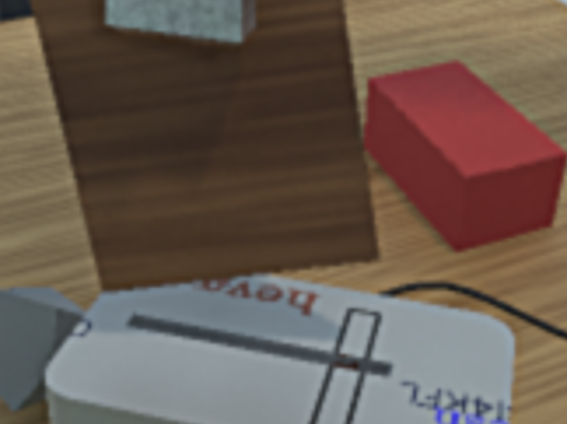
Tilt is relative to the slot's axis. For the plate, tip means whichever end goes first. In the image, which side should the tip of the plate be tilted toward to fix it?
Left
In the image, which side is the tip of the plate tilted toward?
Right
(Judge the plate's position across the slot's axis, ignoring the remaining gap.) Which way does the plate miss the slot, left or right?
left
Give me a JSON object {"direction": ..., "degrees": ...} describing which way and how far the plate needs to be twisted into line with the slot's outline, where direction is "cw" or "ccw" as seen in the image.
{"direction": "cw", "degrees": 10}
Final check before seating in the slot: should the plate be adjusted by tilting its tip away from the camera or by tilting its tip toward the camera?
It should be adjusted by tilting its tip 11° away from the camera.
